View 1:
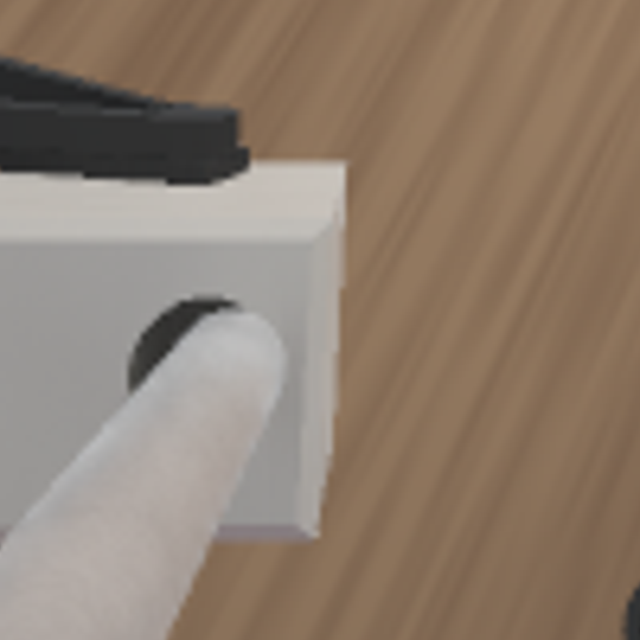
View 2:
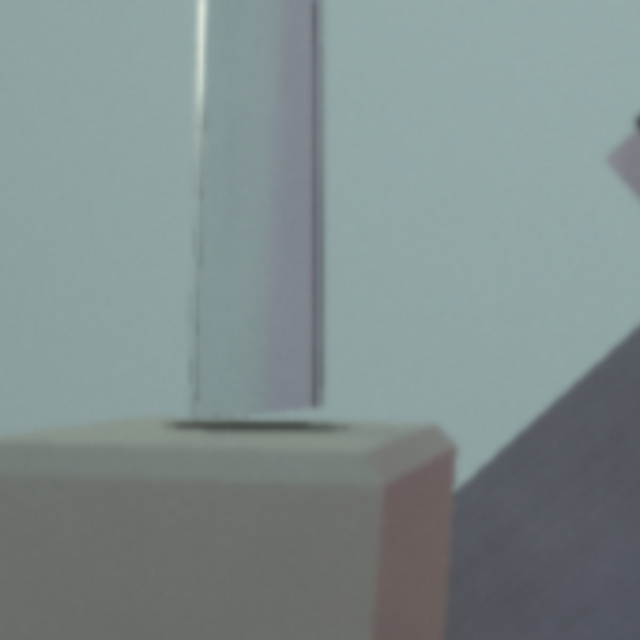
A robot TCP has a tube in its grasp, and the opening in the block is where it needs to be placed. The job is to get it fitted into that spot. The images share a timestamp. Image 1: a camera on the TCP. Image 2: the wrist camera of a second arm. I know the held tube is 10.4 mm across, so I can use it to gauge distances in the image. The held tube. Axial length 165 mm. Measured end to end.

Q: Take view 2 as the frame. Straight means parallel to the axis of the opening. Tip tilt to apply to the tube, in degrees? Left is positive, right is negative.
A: +6°

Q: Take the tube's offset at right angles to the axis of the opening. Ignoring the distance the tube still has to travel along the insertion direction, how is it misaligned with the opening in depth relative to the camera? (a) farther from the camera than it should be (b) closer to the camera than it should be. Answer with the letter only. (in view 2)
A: a

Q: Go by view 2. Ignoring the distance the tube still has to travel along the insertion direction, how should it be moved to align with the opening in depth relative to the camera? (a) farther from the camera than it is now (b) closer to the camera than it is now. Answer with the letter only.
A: b
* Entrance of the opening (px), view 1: [202, 378]
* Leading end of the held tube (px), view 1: [228, 370]
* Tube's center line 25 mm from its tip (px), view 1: [204, 408]
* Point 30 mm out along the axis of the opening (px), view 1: [163, 473]
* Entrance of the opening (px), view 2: [256, 425]
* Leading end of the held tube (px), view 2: [255, 413]
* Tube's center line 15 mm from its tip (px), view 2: [258, 212]
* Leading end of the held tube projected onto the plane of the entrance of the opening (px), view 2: [254, 424]
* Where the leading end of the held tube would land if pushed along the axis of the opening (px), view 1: [229, 368]
